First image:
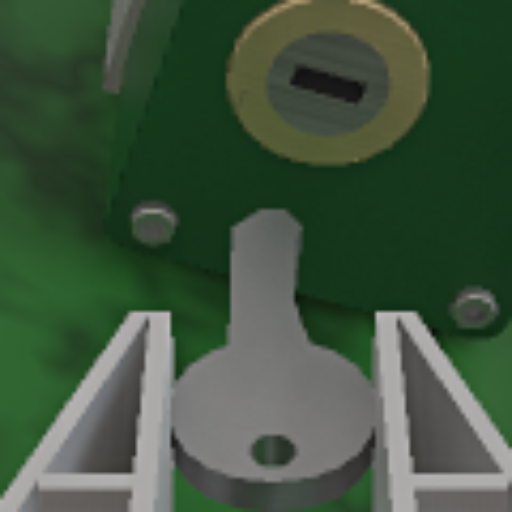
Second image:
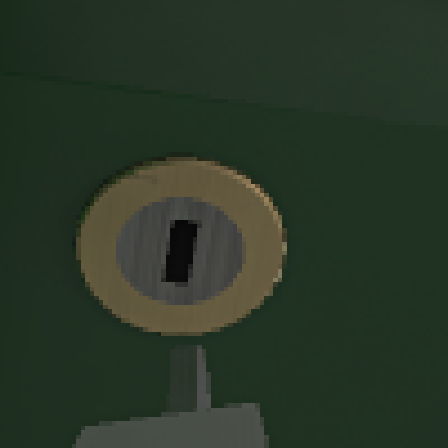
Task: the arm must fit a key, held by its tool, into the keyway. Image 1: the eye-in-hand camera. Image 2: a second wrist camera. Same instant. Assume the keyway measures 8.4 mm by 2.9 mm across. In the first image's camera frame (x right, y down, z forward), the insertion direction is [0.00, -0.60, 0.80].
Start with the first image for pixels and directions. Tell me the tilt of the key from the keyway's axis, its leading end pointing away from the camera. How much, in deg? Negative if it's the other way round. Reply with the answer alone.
0
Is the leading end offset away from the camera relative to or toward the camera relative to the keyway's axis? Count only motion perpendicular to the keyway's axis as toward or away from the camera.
Toward
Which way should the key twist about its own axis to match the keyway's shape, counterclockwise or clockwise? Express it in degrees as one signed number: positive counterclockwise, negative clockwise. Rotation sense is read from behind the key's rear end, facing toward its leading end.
-19
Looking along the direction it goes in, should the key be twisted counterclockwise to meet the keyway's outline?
No.
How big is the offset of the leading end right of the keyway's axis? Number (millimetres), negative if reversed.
-6
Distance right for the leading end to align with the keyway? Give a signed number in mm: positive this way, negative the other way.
6
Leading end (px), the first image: (273, 220)
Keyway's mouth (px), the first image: (328, 84)
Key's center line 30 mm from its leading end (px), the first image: (273, 426)
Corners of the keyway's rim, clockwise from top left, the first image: (297, 64), (367, 84), (358, 104), (289, 84)
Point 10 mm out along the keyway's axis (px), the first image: (330, 134)
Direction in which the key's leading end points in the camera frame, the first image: [0.00, -0.60, 0.80]
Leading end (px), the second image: (191, 361)
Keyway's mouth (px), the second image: (180, 251)
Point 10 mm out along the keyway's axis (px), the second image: (179, 304)
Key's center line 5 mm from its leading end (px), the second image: (191, 393)
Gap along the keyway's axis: 29 mm
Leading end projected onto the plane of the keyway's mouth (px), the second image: (192, 200)
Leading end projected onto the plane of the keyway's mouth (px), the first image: (273, 66)
